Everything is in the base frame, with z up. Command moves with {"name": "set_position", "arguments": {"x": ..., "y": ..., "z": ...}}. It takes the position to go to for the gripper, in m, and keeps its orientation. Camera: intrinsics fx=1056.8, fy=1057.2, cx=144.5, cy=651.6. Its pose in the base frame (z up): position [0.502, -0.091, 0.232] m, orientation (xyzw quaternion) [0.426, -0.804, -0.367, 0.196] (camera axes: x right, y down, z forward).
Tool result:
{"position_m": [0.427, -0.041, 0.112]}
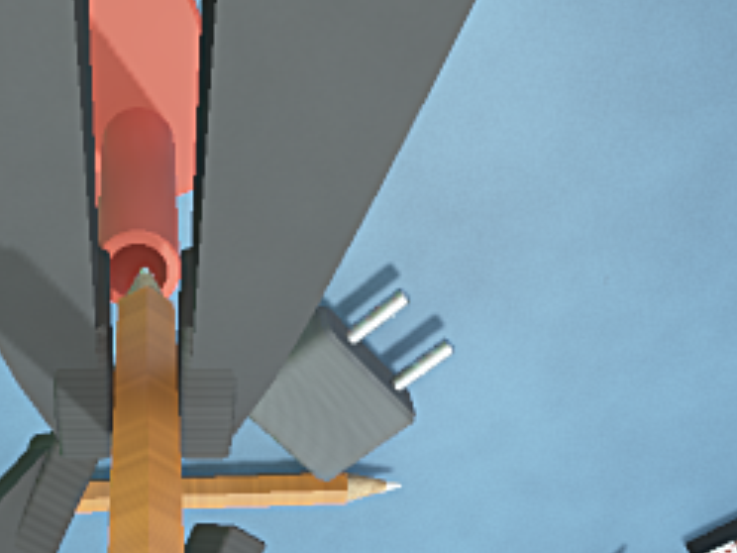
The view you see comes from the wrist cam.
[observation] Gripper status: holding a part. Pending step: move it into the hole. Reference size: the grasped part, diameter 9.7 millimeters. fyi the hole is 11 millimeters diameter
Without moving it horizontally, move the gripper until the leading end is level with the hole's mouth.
{"name": "set_position", "arguments": {"x": 0.427, "y": -0.041, "z": 0.093}}
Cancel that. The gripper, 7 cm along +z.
{"name": "set_position", "arguments": {"x": 0.427, "y": -0.041, "z": 0.182}}
